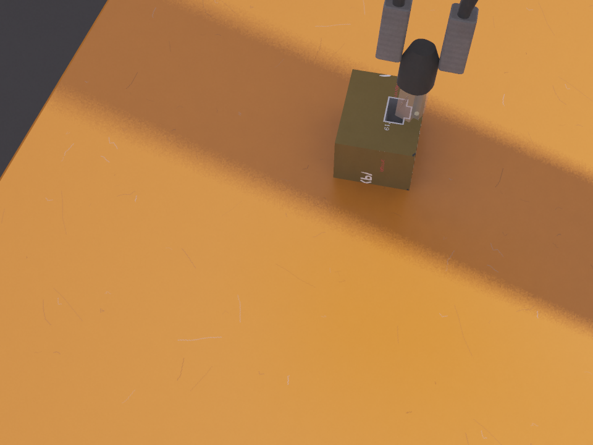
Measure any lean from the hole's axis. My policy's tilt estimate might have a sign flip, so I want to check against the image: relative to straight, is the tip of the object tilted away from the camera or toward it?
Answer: The tip is tilted toward the camera.

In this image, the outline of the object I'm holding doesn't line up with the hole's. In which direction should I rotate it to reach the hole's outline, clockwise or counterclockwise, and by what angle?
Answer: Counterclockwise, 22°.

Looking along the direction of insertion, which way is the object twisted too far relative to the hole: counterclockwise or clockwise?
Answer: clockwise

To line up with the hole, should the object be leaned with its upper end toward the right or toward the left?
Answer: Its upper end should be leaned toward the left.

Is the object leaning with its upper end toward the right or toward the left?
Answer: Its upper end is leaning toward the right.

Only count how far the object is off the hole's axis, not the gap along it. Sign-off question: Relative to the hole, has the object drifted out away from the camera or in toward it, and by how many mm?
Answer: In toward the camera, 5.6 mm

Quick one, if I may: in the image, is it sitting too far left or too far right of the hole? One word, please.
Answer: right

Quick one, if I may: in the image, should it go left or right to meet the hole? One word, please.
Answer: left

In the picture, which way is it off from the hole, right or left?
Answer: right
